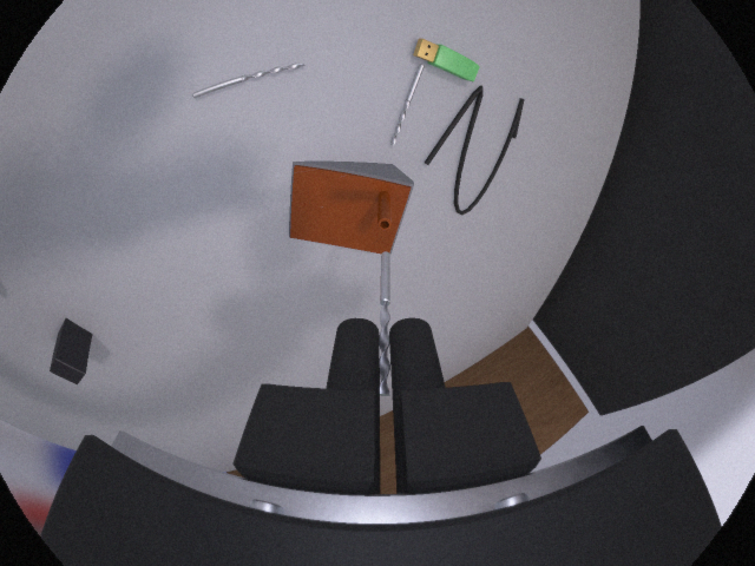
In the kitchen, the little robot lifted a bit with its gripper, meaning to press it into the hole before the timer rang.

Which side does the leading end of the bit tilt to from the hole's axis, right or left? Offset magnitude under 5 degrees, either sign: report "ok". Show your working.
Leading end at [385, 254]
50 mm back along its center line: [384, 372]
If it were straight, that would be at [387, 372]
The difference has a component of 3.1 px left
At about 3.76 px/mm, that's 3.1 / 3.76 = 0.8 mm
Its back end leans asin(0.8 / 50) = 1° that way, so its leading end points right
So: ok
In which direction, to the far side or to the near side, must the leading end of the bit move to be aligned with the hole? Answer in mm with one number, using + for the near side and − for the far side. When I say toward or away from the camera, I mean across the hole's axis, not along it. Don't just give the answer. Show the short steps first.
Leading end at [385, 254], hole at [384, 224]
Gap along the axis ≈ 28.2 mm
Pushed straight in, it lands at [385, 218]
Its miss has a component of 6.2 px to the near side
Scale that way ≈ 1.76 px/mm
Offset = 6.2 / 1.76 = 3.5 mm
So: -3.5
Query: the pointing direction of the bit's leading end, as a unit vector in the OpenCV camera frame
[0.03, -0.70, 0.72]
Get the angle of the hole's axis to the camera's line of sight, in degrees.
32 degrees
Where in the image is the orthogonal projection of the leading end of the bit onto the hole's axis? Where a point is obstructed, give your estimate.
[385, 261]
